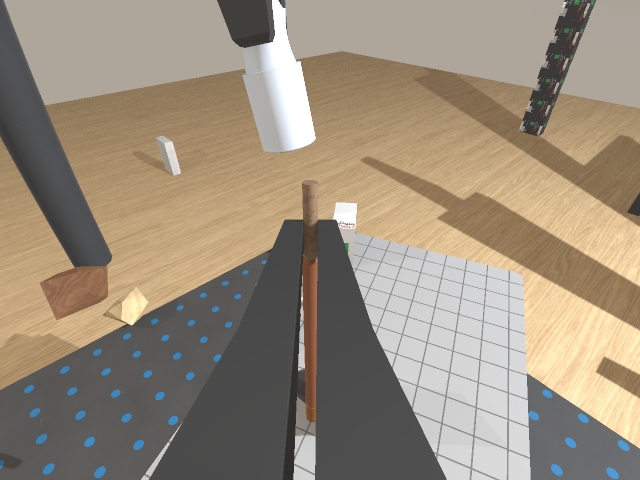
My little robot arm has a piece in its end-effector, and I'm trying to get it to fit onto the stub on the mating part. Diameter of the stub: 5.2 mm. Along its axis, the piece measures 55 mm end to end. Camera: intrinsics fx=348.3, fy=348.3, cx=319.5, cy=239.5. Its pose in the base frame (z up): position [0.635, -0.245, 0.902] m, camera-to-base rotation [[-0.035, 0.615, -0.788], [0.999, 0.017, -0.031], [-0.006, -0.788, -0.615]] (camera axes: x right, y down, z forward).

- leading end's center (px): (289, 144)
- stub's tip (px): (309, 182)
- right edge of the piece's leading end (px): (315, 138)
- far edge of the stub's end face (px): (309, 179)
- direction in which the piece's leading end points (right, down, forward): [0.19, 0.84, 0.51]
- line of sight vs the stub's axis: 72°
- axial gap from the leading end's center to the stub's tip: 12.3 mm
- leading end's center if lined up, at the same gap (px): (309, 144)
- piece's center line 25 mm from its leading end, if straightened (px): (286, 54)
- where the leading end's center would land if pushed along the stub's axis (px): (291, 181)
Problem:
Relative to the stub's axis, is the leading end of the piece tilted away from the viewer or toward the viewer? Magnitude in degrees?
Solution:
away, 3°
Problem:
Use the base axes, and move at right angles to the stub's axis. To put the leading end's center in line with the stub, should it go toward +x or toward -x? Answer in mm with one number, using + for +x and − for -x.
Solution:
0.6
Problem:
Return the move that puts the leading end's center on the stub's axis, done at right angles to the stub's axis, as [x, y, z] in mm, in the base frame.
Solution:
[0.6, 6.3, 0.1]
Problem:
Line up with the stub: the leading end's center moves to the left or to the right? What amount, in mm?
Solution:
right, 6.2 mm
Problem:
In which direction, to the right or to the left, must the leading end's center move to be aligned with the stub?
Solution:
right
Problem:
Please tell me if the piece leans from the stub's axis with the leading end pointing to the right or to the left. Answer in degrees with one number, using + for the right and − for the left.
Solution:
11
